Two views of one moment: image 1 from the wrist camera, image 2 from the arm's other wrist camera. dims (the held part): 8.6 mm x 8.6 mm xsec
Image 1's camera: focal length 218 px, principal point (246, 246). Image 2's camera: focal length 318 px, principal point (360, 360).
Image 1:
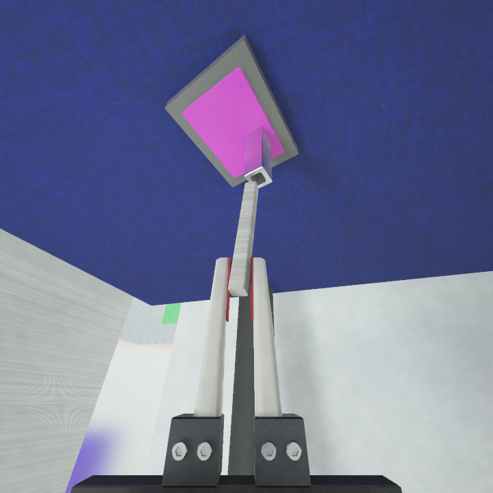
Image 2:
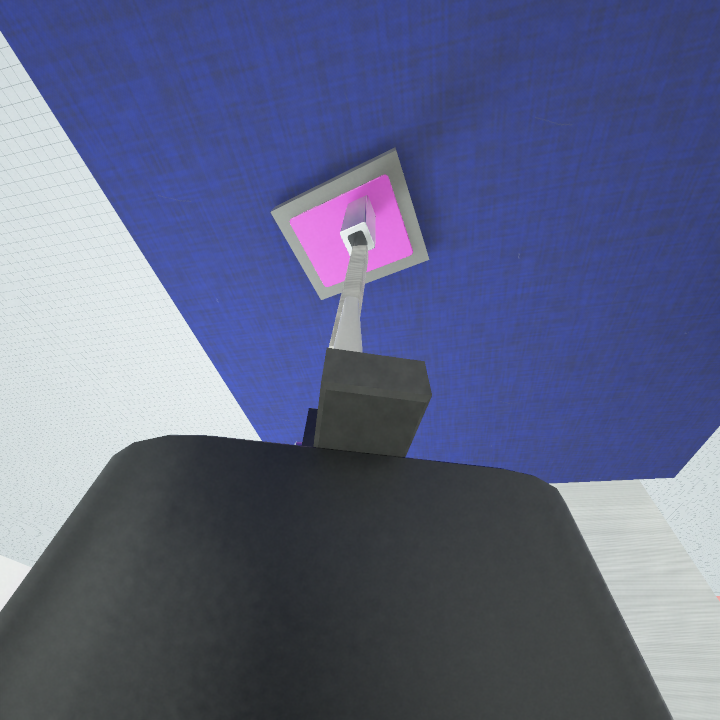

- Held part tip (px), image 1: (251, 186)
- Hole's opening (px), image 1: (258, 179)
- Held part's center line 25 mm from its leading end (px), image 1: (248, 211)
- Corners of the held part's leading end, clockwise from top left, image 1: (244, 182), (256, 181), (258, 190), (247, 192)
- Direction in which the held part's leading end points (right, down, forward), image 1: [0.10, -0.80, 0.60]
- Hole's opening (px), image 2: (357, 240)
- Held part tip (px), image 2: (360, 253)
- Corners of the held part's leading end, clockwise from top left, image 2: (351, 246), (367, 245), (368, 260), (353, 260)
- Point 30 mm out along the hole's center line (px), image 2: (354, 263)
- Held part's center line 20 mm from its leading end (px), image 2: (357, 271)
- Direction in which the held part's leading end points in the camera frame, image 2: [0.09, -0.69, 0.72]
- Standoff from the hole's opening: 5.4 mm
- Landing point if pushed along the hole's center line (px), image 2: (360, 249)
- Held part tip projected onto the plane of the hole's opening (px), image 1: (251, 181)
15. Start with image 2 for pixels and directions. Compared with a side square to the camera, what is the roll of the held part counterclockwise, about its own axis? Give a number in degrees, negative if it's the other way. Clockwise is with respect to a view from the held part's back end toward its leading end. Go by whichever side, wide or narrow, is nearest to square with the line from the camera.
15
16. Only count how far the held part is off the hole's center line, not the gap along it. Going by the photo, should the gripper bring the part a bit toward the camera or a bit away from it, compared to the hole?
A bit toward the camera, 4.7 mm.
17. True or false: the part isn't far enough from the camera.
False
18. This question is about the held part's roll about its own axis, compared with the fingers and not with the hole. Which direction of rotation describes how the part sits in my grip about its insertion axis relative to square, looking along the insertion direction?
Counterclockwise
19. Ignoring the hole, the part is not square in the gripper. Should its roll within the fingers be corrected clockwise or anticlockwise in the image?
Clockwise
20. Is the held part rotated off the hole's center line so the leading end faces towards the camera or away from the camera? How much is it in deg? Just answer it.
3 deg towards
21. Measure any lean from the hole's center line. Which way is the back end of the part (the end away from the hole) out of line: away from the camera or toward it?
Away from the camera
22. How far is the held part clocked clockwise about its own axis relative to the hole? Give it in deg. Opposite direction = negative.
19
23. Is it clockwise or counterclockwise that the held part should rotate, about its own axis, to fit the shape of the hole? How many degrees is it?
19 deg counterclockwise
